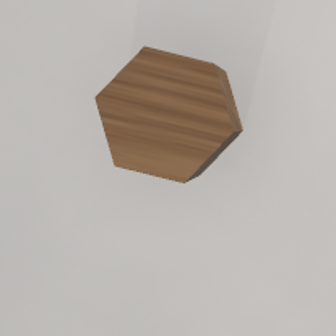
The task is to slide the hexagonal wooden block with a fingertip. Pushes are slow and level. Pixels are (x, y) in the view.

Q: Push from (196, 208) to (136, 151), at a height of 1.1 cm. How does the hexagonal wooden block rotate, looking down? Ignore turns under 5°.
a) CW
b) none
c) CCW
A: a
